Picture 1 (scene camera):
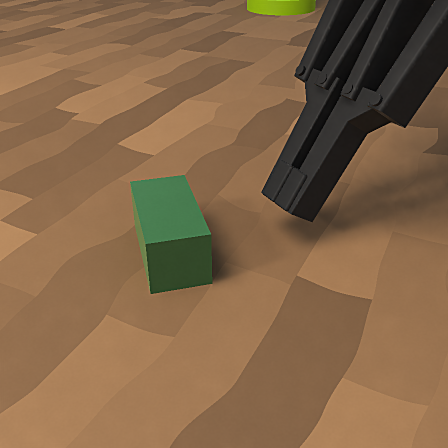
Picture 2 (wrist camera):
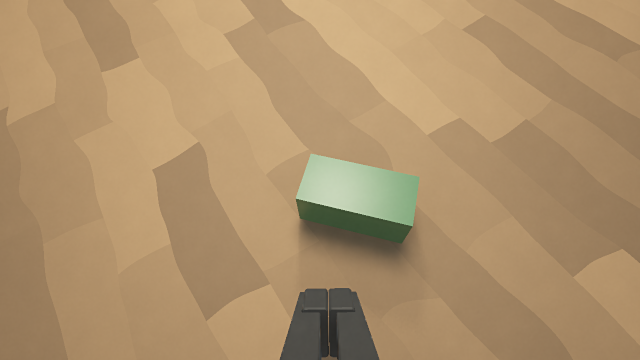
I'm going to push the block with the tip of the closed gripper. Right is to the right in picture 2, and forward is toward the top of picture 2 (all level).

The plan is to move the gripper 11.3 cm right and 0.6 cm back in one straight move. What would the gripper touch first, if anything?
Nothing

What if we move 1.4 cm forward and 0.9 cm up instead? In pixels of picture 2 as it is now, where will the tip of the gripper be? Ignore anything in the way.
(327, 268)

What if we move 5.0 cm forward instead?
(327, 195)
